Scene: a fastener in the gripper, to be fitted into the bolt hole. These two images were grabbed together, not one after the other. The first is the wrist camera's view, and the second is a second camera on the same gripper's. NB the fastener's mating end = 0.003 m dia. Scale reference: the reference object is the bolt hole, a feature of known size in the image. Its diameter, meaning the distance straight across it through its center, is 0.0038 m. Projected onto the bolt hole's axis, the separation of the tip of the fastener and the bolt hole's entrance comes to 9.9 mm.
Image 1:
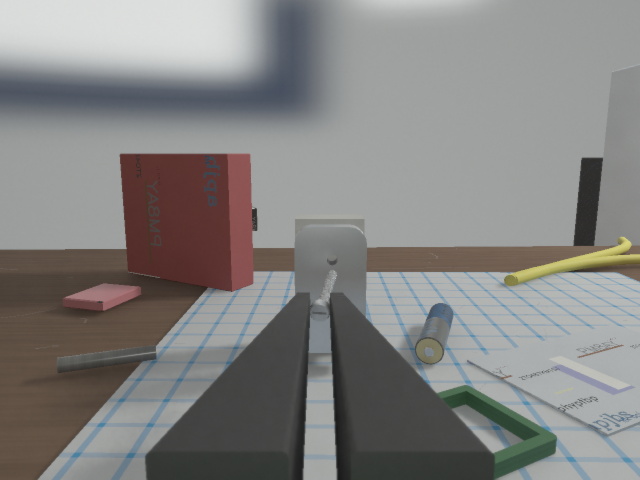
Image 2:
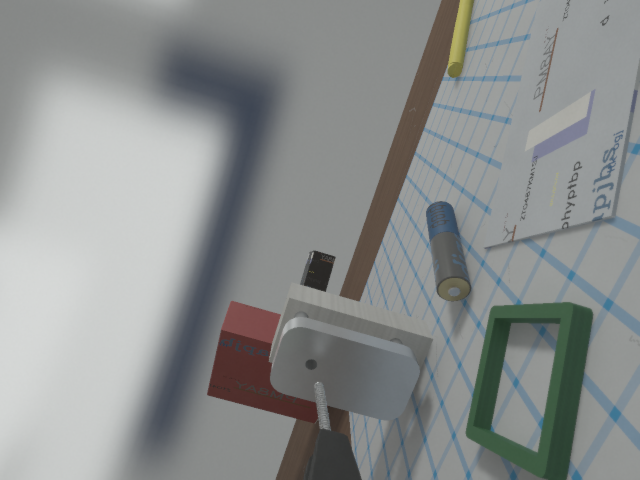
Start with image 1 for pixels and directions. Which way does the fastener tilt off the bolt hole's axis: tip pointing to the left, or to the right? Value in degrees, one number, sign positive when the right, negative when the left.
+9
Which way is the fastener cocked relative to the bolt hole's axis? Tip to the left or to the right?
Right
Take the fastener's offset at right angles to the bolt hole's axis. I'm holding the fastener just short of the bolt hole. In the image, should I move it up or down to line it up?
up
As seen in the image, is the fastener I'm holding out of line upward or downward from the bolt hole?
downward
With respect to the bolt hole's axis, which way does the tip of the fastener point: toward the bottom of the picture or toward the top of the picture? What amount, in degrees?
10 degrees up
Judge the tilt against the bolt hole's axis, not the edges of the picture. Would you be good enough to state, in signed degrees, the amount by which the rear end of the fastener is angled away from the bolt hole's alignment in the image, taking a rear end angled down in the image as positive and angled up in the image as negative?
+10°
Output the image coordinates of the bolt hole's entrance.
(332,259)
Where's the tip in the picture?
(332,274)
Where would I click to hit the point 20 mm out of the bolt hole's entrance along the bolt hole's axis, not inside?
(333,274)
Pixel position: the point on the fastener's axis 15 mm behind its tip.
(325,294)
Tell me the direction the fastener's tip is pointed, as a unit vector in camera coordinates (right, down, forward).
[0.16, -0.34, 0.93]
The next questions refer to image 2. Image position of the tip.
(318,385)
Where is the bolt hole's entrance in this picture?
(311,364)
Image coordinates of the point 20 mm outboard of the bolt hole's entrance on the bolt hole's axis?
(310,404)
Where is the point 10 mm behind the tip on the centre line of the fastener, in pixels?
(322,412)
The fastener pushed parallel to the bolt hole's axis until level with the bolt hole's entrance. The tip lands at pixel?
(318,367)
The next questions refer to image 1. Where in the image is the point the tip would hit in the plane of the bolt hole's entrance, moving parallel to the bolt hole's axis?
(331,267)
